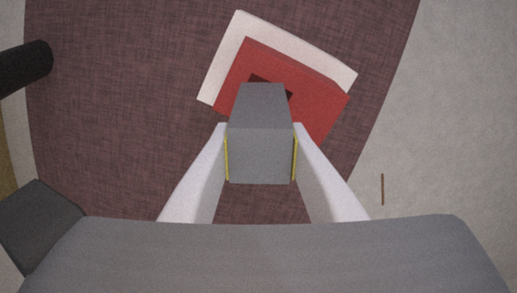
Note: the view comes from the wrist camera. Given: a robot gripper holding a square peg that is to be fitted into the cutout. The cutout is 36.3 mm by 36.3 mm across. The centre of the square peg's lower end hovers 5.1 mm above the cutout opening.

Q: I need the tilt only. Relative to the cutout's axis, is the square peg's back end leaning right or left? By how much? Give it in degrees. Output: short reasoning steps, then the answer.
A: Tip at (262,102)
50 mm back along its center line: (260,128)
If it were straight, that would be at (262,129)
The difference has a component of 1.9 px left
At about 1.64 px/mm, that's 1.9 / 1.64 = 1.2 mm
Its back end leans asin(1.2 / 50) = 1° that way, so its tip points right
Answer: 1° left
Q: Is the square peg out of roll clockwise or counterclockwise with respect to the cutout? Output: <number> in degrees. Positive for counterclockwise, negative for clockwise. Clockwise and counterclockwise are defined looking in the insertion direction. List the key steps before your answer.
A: Across its tip, its midline runs from (241,102) to (282,102)
Matched to the cutout, that would run from (243,93) to (280,110)
So it's rolled about 26° counterclockwise
Answer: 26
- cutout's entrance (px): (262,102)
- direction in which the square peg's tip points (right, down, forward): [0.04, -0.47, 0.88]
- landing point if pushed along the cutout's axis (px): (261,100)
